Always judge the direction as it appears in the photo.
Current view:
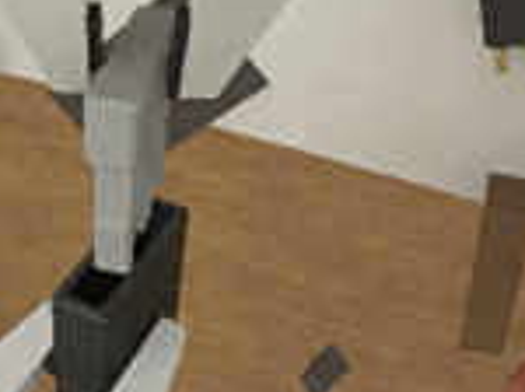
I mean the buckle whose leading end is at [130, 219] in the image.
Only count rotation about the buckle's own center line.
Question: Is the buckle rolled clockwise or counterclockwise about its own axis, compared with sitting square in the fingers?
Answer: Clockwise
